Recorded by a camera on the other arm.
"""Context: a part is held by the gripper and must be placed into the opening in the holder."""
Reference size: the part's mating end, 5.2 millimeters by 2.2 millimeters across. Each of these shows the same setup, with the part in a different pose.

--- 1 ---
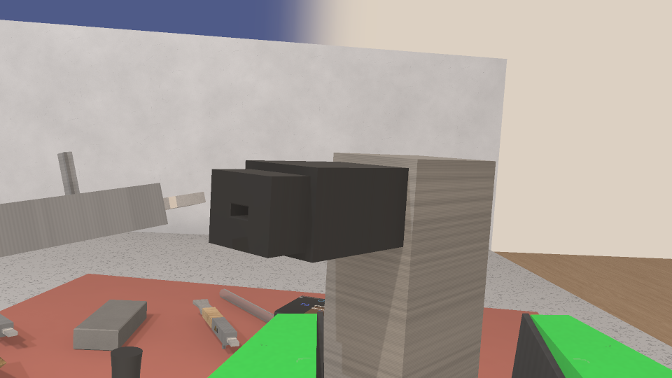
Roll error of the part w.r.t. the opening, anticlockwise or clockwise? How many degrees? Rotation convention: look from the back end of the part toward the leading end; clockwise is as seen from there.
anticlockwise, 14°

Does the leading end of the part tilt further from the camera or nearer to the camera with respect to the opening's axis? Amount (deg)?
further, 1°

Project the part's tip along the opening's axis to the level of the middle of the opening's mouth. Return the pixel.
(239, 196)

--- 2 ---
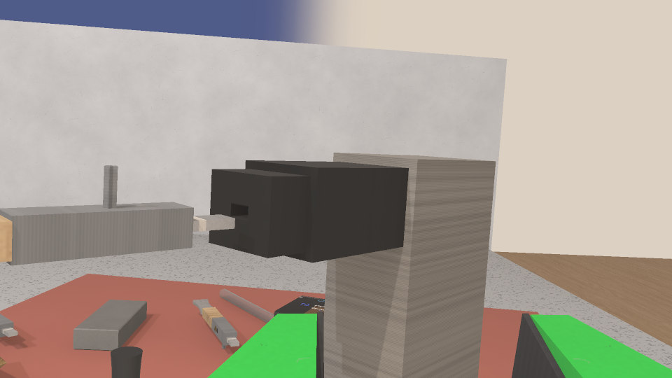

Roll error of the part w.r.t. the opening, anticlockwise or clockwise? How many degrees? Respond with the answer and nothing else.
clockwise, 1°

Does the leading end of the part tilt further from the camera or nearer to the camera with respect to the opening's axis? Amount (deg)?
nearer, 5°

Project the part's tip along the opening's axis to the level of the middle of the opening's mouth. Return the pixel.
(245, 219)

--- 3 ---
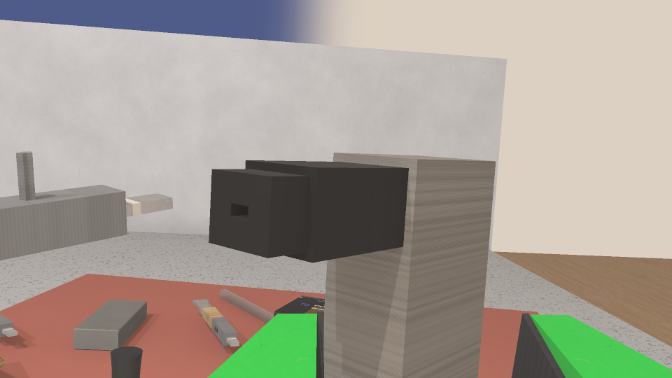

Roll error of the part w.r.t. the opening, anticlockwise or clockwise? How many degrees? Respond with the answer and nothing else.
clockwise, 3°

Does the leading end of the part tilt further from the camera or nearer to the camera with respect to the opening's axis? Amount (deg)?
0°

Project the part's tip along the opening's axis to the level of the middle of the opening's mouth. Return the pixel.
(240, 197)

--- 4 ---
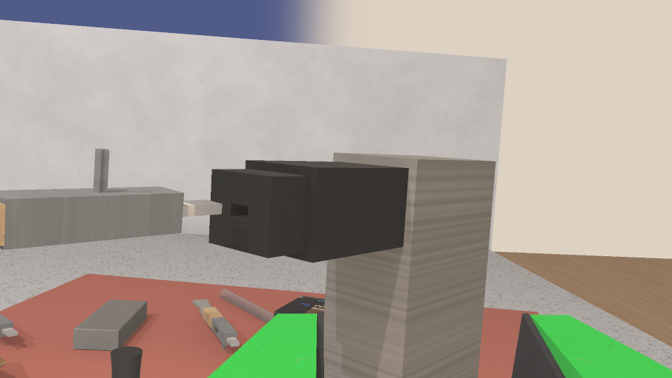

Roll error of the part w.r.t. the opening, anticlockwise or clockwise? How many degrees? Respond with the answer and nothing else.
clockwise, 3°

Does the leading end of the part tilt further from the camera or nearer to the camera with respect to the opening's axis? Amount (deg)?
0°

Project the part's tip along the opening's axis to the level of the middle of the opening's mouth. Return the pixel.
(238, 205)

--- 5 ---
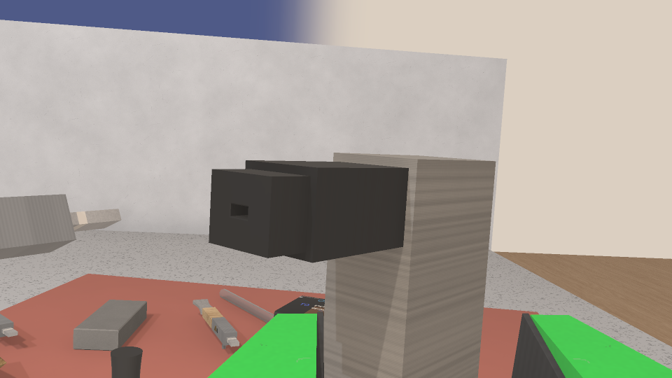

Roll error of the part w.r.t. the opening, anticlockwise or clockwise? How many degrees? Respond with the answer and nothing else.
anticlockwise, 24°

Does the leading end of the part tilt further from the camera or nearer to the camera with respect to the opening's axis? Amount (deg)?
further, 8°

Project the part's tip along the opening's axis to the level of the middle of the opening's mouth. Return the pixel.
(234, 210)
